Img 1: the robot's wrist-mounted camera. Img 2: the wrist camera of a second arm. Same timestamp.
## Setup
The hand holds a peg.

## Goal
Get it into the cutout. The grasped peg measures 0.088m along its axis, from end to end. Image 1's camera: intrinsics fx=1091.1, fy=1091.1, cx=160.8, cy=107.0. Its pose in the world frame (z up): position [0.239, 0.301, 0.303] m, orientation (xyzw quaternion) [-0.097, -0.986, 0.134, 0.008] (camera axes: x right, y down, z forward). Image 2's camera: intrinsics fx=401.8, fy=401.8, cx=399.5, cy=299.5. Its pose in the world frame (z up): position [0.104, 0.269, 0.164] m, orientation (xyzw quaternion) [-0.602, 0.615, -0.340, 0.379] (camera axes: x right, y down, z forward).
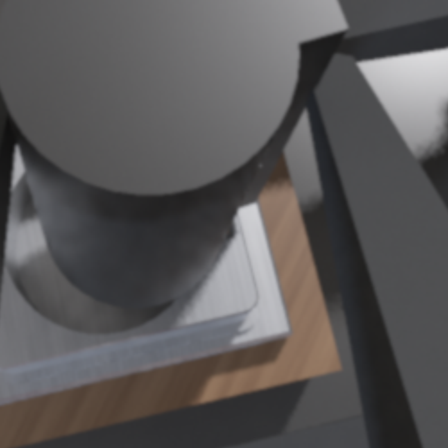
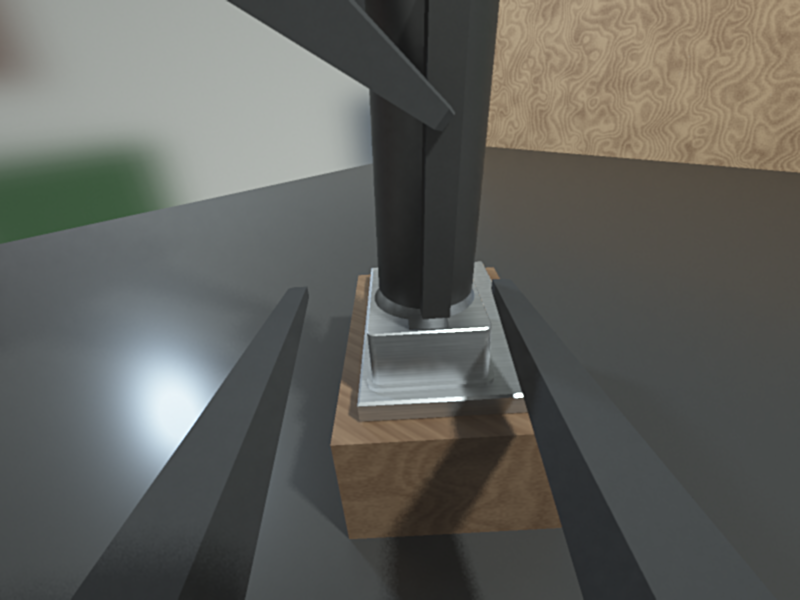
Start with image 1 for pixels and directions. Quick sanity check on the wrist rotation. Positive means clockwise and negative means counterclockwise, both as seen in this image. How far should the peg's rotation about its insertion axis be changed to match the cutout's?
5°
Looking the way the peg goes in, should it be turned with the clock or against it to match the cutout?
With it
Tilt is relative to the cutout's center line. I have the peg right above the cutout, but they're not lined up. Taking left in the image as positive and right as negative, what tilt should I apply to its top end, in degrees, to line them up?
3°
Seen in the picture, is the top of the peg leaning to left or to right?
right
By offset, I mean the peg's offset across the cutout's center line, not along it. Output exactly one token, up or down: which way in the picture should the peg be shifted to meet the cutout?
down
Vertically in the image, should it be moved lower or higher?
Lower
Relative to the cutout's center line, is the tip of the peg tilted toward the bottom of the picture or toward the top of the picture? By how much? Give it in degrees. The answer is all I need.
Down, 3°
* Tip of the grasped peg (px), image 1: [134, 216]
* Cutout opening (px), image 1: [101, 232]
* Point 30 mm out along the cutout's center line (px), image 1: [90, 205]
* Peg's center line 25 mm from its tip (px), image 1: [136, 183]
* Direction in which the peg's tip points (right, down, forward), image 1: [-0.04, 0.32, 0.95]
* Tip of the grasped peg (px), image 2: [425, 283]
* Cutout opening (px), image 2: [424, 294]
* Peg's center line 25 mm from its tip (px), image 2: [426, 220]
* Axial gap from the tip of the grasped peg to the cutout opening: 8.2 mm
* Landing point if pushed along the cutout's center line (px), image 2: [425, 302]
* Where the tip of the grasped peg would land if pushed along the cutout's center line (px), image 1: [135, 223]
